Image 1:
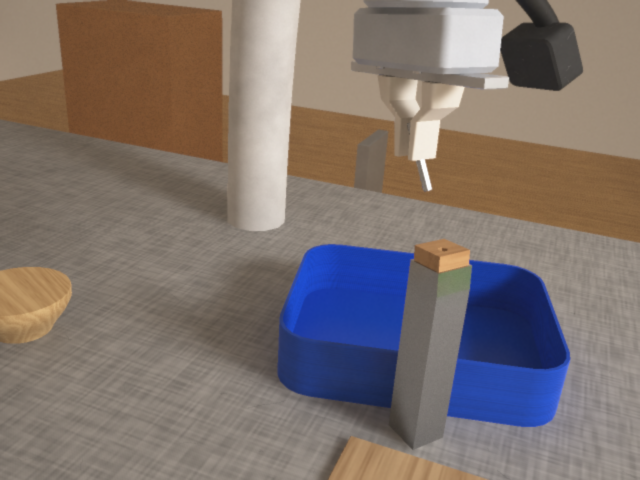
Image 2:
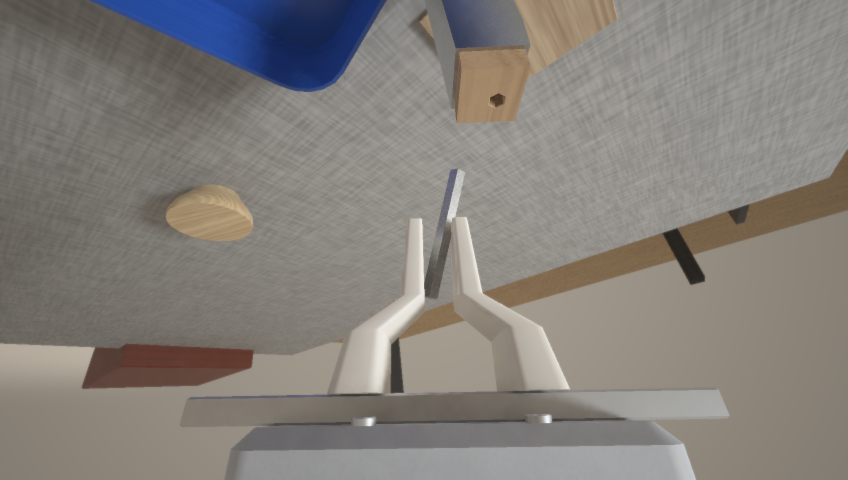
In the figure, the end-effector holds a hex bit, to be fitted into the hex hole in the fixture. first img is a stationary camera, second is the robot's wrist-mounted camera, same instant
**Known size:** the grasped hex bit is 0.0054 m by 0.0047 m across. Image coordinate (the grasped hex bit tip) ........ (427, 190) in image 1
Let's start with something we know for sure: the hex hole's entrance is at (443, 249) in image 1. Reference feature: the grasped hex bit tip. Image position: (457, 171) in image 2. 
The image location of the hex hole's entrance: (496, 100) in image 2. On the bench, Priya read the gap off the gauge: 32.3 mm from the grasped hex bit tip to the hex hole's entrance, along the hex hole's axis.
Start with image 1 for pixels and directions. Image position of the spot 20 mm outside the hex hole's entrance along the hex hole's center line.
(445, 217)

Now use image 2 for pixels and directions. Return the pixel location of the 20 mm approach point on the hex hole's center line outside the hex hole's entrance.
(504, 141)

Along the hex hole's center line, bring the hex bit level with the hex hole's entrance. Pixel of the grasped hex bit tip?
(450, 103)

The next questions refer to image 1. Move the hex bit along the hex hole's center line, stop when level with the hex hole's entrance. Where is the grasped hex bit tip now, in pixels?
(424, 241)

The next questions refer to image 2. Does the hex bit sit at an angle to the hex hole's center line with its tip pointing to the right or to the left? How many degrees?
Right, 17 deg

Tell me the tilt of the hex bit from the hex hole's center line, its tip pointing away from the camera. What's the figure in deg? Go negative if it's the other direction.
-7

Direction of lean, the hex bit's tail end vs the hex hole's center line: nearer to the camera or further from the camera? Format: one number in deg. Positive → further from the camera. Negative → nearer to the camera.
7

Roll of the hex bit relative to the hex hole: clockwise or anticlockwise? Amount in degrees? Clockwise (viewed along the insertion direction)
0 deg

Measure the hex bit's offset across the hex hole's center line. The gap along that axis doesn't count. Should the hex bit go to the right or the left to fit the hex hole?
It should go to the right.

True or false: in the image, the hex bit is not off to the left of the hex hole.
False
